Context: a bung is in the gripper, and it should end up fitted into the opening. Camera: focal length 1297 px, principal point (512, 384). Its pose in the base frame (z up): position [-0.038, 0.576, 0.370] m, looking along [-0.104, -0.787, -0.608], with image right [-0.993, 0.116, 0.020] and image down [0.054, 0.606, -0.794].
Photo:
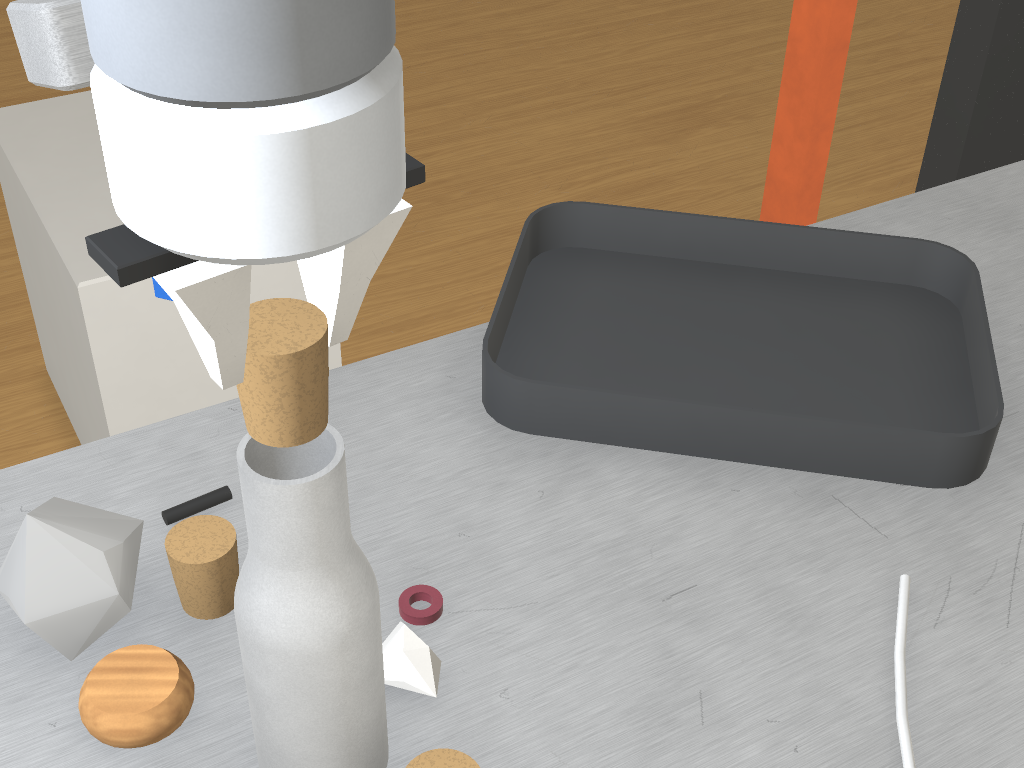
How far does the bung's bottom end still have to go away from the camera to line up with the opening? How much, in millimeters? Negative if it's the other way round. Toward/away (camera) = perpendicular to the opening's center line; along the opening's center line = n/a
0
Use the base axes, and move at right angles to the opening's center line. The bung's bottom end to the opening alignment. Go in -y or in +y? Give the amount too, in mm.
0 mm
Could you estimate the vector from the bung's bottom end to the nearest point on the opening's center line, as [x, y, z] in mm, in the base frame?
[-0.1, 0.0, 0.0]
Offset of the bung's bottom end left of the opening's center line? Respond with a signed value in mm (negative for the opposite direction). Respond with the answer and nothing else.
0
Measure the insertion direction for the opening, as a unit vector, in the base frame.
[0.00, 0.00, -1.00]
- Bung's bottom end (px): (287, 421)
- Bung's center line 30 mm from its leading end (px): (278, 339)
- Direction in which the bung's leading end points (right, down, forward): [-0.02, 0.79, 0.61]
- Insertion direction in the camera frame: [-0.02, 0.79, 0.61]
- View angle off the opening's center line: 50.1 deg
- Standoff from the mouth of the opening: 11 mm
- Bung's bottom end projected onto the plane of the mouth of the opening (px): (290, 449)
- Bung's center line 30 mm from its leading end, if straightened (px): (278, 339)
